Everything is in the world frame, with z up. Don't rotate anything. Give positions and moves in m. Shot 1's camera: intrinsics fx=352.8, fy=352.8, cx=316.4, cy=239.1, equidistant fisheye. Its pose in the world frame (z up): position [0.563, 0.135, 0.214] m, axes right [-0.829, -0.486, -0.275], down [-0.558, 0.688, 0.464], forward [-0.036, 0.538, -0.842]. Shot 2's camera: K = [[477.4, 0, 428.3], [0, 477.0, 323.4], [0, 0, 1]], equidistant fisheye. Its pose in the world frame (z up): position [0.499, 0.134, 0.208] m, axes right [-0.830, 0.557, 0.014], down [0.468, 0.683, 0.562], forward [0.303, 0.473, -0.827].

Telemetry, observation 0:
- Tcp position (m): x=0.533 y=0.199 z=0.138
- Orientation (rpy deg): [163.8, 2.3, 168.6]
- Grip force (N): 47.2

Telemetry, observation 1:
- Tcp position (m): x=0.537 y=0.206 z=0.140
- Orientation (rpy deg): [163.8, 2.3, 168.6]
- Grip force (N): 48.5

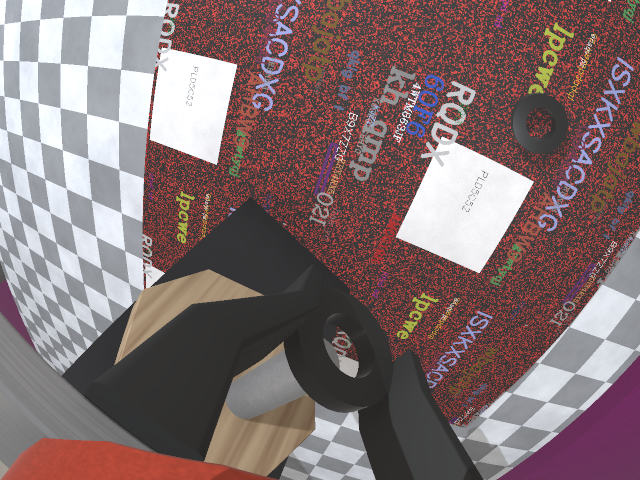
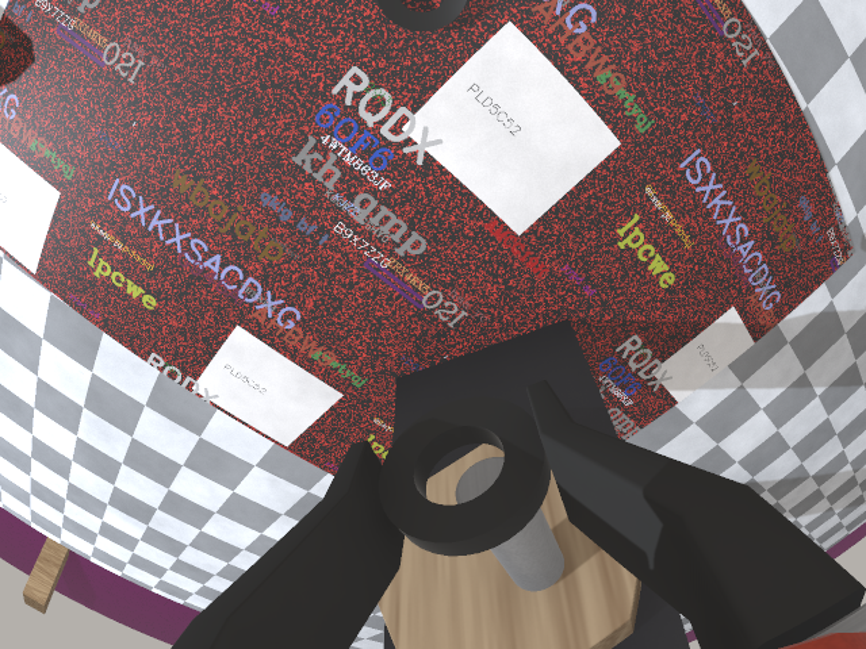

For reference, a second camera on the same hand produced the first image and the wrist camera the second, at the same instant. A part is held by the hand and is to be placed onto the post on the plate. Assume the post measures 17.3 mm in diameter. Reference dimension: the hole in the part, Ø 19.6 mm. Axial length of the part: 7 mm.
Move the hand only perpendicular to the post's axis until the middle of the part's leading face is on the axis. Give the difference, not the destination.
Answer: x=-0.002 y=0.000 z=-0.005

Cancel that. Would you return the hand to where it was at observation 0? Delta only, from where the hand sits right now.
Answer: x=-0.004 y=-0.007 z=-0.002
